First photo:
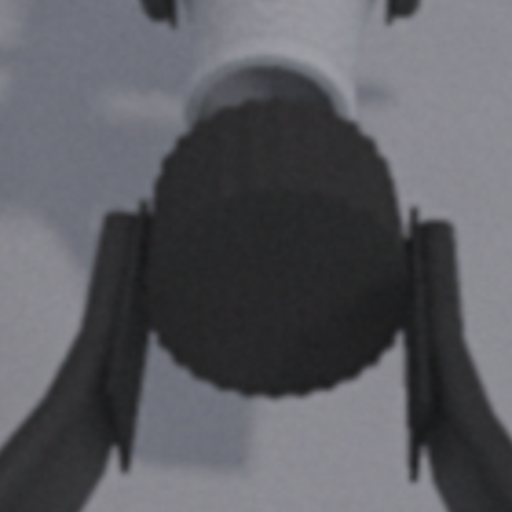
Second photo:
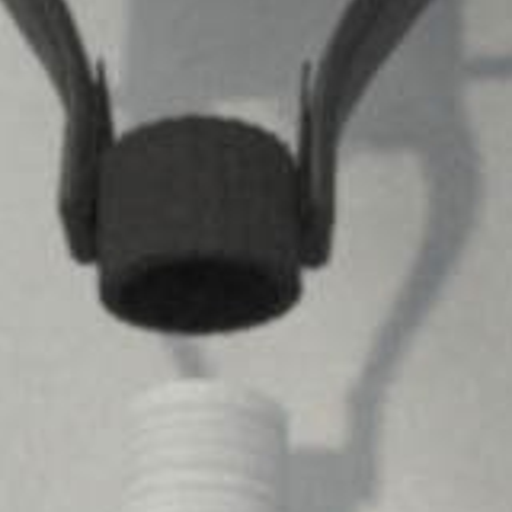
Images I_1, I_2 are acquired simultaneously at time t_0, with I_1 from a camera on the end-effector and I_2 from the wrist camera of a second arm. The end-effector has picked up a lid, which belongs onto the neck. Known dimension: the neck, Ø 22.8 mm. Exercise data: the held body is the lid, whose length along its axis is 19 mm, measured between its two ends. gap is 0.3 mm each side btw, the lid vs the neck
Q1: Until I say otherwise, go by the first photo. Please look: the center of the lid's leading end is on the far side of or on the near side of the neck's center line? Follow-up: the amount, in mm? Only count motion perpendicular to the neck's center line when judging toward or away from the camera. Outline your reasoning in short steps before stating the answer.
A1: The first photo: leading end at (274, 204), neck at (268, 122)
The second photo: leading end at (200, 297), neck at (207, 418)
Let g be the gap along the axis, d the offset away from the first photo's camera, and s the offset to the right in the first photo
s ≈ 1.5 mm
In the first photo it looks 9.7 mm out along the axis: 0.64 g + 0.77 d - 0.01 s = 9.7
In the second photo it looks 16.9 mm out along the axis: 0.89 g - 0.45 d - 0.05 s = 16.9
Solving: g = 17.9 mm, d = -2.3 mm
Answer: 2.3 mm to the near side
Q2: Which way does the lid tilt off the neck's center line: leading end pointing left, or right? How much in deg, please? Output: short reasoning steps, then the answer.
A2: Leading end at (274, 204)
10 mm back along its center line: (276, 253)
If it were straight, that would be at (270, 264)
The difference has a component of 5.0 px right
At about 8.77 px/mm, that's 5.0 / 8.77 = 0.6 mm
Its tail end leans asin(0.6 / 10) = 3° that way, so its leading end points left
Answer: 3° left
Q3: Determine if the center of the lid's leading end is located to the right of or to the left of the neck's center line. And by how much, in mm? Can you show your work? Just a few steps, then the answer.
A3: Leading end at (274, 204), neck at (268, 122)
Gap along the axis ≈ 17.9 mm
Pushed straight on, it lands at (280, 110)
Its miss has a component of 11.3 px right
Scale that way ≈ 7.57 px/mm
Offset = 11.3 / 7.57 = 1.5 mm
Answer: 1.5 mm right
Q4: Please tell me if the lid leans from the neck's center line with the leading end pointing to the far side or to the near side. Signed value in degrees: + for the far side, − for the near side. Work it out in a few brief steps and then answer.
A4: Leading end at (274, 204)
10 mm back along its center line: (276, 253)
If it were straight, that would be at (270, 264)
The difference has a component of 10.4 px to the near side
At about 6.04 px/mm, that's 10.4 / 6.04 = 1.7 mm
Its tail end leans asin(1.7 / 10) = 10° that way, so its leading end points to the far side
Answer: 10
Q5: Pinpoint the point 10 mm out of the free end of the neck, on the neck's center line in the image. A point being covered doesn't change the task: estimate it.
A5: (264, 173)
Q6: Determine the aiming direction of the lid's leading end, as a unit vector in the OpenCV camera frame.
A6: [-0.04, -0.59, 0.80]
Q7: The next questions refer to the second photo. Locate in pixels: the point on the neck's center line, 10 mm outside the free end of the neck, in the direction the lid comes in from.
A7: (210, 354)
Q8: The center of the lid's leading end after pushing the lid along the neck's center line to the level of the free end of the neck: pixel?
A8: (195, 410)
